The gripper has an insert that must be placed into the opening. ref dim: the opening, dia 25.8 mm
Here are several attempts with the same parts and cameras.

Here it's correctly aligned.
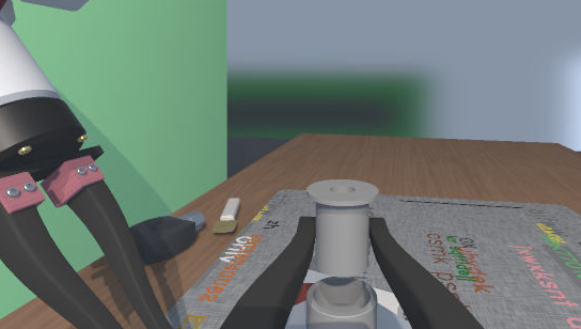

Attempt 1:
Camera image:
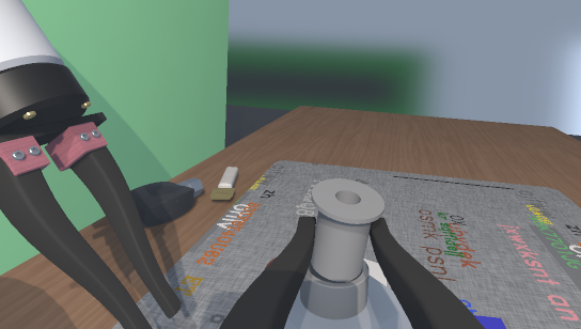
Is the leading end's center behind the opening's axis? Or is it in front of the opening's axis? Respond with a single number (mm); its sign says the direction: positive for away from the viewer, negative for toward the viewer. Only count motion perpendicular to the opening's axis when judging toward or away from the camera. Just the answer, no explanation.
-3.5
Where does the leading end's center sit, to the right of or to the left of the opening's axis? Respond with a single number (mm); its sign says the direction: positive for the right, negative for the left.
0.3
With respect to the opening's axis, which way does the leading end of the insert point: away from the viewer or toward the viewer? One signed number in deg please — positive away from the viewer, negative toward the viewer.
8
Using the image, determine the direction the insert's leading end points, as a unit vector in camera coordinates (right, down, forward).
[-0.15, 0.96, 0.24]

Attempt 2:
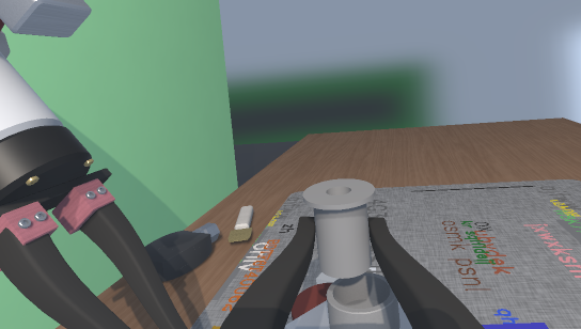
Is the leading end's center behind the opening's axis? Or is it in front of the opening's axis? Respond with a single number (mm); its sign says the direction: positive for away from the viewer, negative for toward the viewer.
0.1
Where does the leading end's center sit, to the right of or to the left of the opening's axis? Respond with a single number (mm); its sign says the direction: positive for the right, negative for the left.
-5.9
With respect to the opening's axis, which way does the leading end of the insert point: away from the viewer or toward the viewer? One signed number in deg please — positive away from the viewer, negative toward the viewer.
2
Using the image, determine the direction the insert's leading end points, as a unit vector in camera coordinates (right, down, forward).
[0.09, 0.99, 0.06]

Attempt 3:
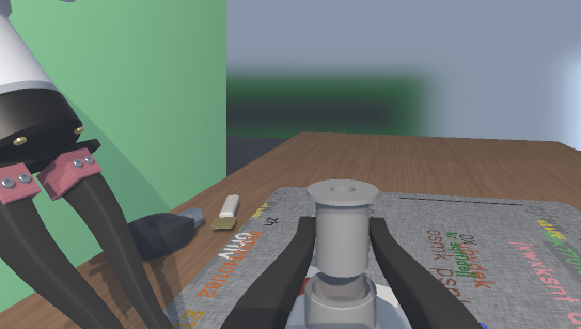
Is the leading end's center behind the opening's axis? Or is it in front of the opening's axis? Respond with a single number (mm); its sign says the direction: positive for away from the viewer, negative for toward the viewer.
2.1
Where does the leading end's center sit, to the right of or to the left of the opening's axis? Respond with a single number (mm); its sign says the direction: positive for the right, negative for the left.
0.5
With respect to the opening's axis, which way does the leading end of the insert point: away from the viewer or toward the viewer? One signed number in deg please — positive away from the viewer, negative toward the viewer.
0
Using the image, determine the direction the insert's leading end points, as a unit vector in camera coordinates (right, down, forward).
[-0.01, 1.00, 0.02]

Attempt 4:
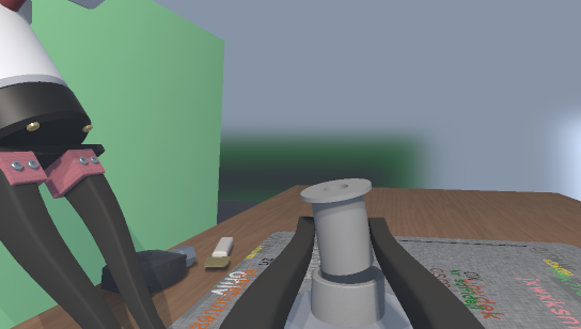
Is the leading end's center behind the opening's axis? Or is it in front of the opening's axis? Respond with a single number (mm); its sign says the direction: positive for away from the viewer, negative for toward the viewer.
3.6
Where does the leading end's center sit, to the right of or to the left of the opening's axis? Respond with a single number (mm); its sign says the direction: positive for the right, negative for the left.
-0.1
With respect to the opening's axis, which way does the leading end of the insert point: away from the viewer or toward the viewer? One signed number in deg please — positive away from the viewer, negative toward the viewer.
6
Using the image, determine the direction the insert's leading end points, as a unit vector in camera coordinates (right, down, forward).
[0.15, 0.99, -0.06]

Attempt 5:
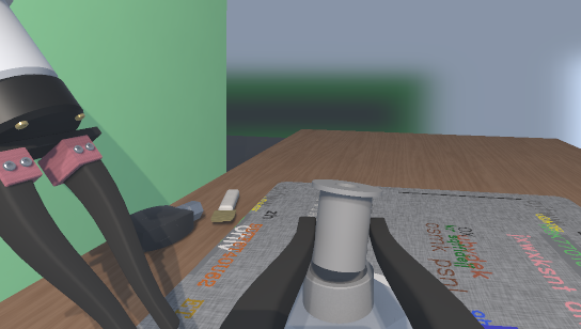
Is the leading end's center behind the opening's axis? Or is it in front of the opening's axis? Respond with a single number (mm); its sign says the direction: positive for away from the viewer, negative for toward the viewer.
-2.5
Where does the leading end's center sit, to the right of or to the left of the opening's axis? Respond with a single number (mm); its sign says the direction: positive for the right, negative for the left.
0.0
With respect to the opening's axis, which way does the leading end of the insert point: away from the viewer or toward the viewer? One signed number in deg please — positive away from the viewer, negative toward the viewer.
-9
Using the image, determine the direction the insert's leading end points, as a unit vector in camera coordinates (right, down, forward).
[-0.12, 0.98, -0.14]

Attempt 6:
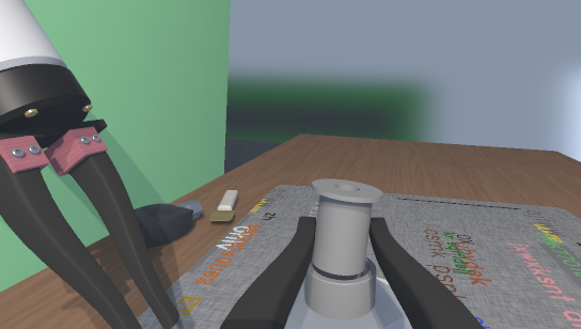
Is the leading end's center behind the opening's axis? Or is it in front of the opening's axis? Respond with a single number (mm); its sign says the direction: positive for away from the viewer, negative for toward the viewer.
-1.9
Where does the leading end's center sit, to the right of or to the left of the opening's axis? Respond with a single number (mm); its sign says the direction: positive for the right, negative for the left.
-1.4
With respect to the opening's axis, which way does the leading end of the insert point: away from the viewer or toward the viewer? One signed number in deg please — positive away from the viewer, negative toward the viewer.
-3
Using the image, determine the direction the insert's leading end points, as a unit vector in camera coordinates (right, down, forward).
[-0.13, 0.99, -0.05]

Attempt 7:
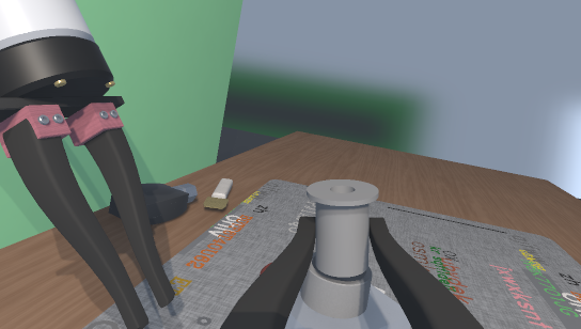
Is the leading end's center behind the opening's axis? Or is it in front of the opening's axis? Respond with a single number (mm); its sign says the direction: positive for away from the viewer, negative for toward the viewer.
-7.8
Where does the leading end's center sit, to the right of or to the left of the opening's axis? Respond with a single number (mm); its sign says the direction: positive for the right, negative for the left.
1.2
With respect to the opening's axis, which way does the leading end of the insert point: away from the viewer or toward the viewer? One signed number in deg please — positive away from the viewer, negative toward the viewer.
2
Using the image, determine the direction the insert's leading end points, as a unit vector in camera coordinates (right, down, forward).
[-0.01, 1.00, 0.02]
